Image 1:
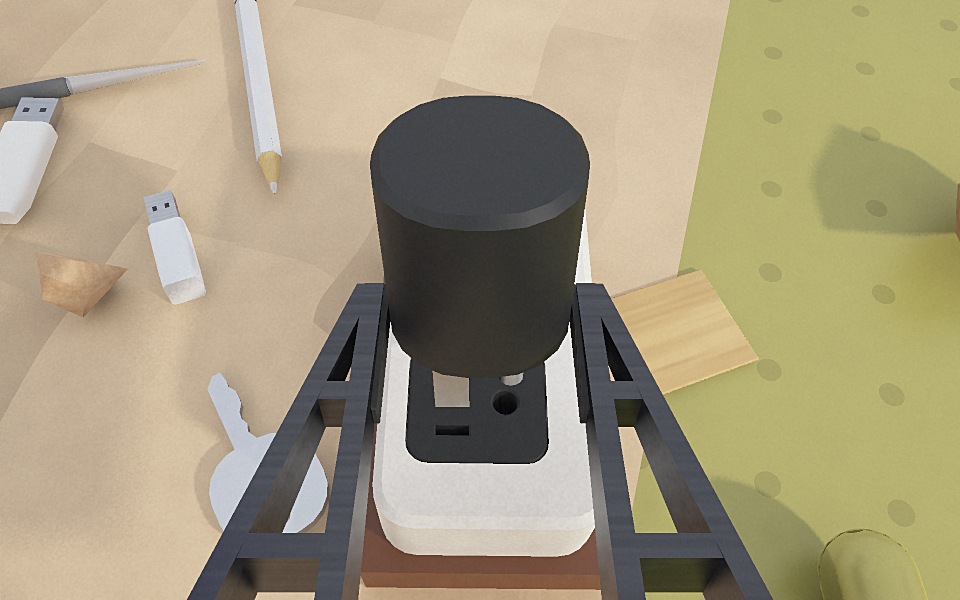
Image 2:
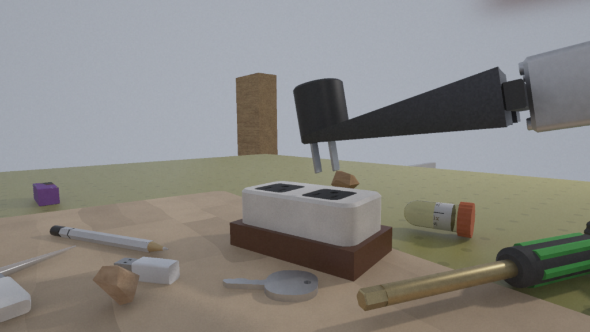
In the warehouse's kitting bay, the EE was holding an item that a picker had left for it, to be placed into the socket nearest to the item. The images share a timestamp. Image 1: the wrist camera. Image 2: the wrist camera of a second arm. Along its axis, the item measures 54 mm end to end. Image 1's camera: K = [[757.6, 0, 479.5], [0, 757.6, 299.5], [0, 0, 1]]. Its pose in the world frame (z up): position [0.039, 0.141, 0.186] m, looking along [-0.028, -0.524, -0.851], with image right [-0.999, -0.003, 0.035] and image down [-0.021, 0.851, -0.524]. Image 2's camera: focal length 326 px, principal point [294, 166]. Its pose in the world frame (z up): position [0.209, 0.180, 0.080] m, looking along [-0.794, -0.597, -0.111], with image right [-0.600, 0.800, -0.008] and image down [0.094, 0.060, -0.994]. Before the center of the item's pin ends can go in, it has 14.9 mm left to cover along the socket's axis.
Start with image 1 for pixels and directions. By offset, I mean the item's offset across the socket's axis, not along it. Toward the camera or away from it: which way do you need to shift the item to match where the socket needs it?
Away
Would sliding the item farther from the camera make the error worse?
No
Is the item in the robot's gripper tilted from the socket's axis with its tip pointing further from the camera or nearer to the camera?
nearer
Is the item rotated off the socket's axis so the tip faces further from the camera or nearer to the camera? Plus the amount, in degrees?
10° nearer
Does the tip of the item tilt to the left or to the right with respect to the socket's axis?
right
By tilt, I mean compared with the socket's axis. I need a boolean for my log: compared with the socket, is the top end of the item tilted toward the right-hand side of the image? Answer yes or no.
no
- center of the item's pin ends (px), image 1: [479, 376]
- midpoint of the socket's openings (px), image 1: [477, 401]
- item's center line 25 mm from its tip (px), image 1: [479, 289]
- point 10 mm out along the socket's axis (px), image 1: [479, 380]
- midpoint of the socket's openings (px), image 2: [329, 193]
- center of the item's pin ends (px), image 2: [331, 170]
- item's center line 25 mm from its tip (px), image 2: [325, 130]
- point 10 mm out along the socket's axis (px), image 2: [329, 178]
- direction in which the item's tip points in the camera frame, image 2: [0.16, 0.99, 0.04]
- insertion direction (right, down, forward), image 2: [0.01, 0.99, 0.11]
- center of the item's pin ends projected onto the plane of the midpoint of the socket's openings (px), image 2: [331, 194]
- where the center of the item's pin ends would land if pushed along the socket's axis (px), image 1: [477, 408]
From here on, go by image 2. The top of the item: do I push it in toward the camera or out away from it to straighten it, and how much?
In toward the camera, 3 degrees
